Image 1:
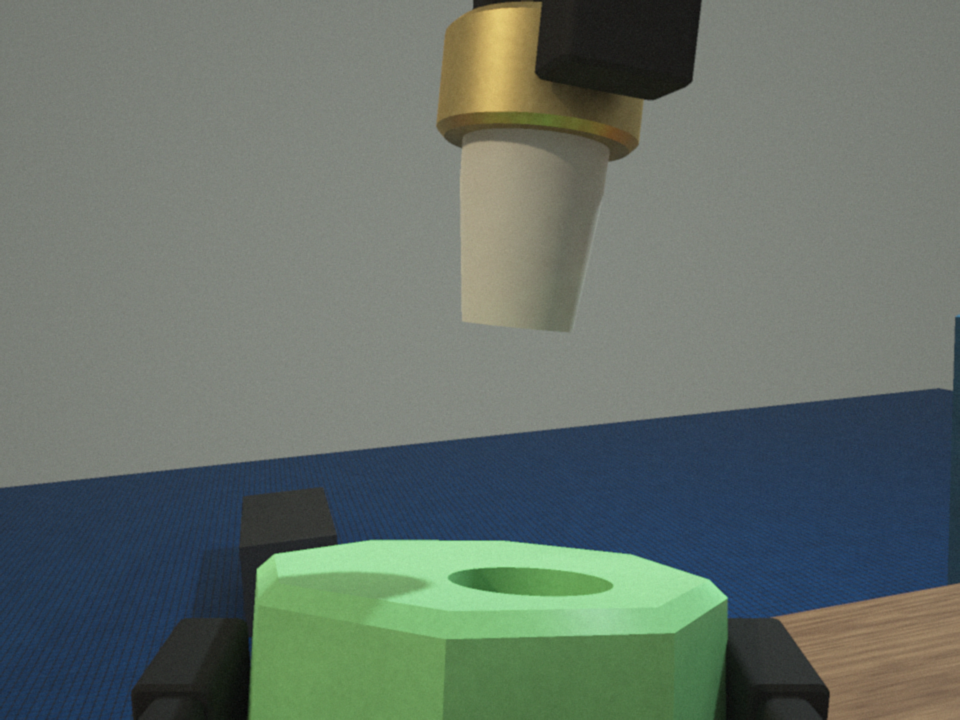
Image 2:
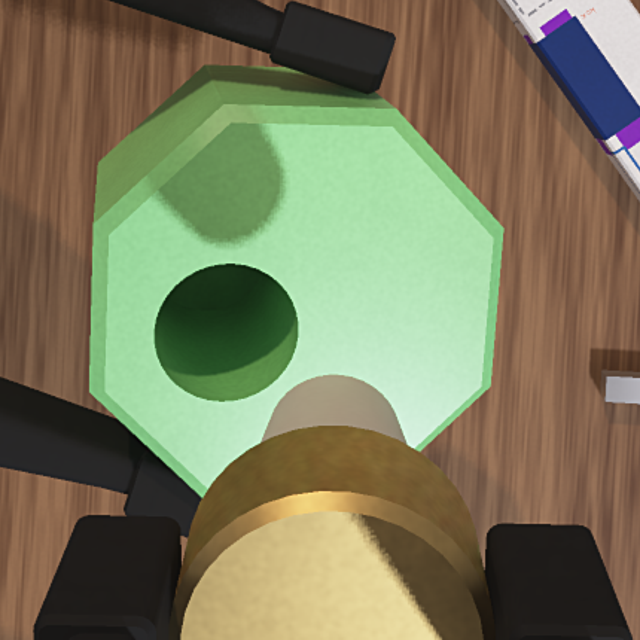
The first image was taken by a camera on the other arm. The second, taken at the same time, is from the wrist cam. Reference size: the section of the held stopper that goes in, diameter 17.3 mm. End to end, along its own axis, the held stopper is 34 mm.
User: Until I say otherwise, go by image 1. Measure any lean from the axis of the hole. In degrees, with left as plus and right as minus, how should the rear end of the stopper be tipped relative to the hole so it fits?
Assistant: +4.1°

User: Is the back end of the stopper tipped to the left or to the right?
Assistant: right

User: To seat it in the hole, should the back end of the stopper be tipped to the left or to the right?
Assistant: left

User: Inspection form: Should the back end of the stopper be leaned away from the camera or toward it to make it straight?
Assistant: The back end should be leaned 9.4° away from the camera.

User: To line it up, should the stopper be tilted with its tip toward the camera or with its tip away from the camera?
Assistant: Tilt it 9.4° with its tip toward the camera.

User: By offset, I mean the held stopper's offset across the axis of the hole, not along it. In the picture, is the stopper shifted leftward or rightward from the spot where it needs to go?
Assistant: It's shifted leftward.

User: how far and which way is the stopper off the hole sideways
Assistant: 2 mm left

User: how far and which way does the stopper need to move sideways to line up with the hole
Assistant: 2 mm right

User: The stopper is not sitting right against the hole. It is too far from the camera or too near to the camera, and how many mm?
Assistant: Too far from the camera, by 8 mm.
